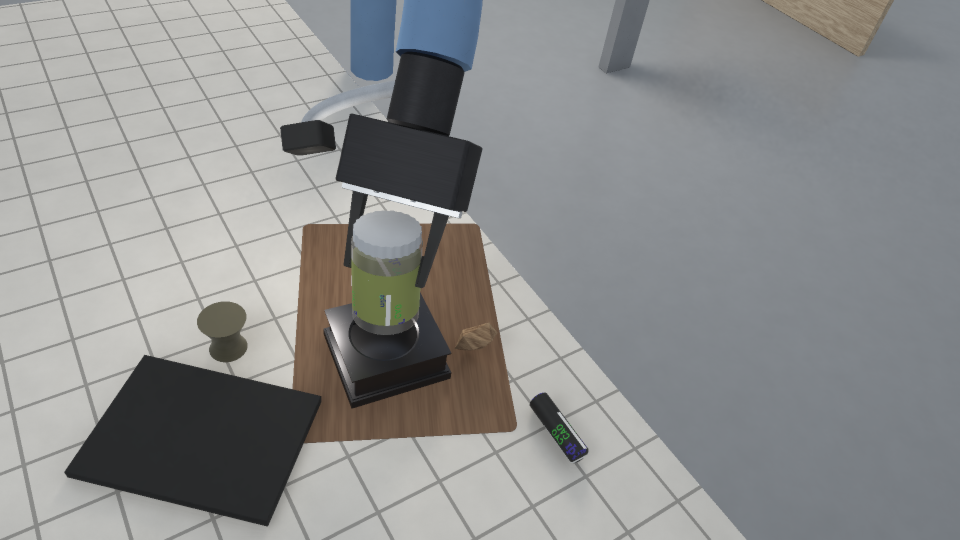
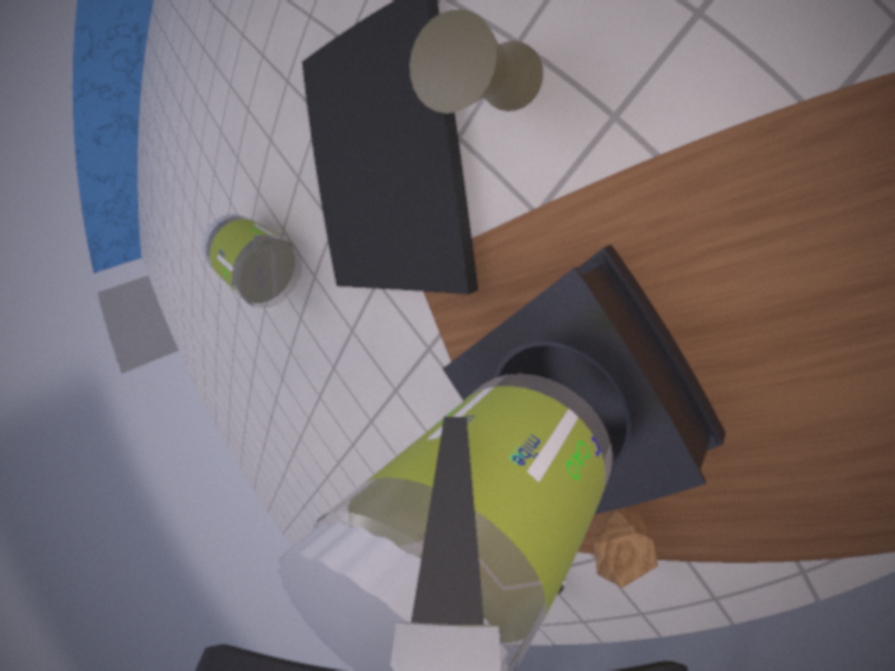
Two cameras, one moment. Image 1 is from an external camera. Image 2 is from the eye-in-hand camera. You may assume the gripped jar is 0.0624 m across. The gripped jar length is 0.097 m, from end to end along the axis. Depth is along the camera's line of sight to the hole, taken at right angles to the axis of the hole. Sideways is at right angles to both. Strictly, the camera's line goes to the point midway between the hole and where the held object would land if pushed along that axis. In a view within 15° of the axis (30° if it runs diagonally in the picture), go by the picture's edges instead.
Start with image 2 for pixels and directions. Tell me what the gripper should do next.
Tilt the gripped jar's tail end 6° left and 8° to the far side, pivoting on its leading end. Shift the gripped jar 2.5 mm left and 1.5 mm to the far side. Then push it straight in.
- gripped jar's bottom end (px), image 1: (385, 314)
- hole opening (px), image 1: (384, 332)
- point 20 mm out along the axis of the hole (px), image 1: (384, 319)
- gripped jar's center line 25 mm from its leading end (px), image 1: (386, 293)
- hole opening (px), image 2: (555, 416)
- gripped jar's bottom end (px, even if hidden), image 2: (533, 447)
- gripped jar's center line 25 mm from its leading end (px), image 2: (505, 484)
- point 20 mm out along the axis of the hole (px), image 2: (531, 440)
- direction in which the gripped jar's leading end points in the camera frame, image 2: [0.52, -0.30, 0.80]
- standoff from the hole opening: 23.5 mm
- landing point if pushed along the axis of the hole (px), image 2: (561, 418)
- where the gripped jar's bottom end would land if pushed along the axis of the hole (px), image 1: (385, 330)

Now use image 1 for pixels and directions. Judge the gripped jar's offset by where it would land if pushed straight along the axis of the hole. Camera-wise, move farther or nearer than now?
Nearer
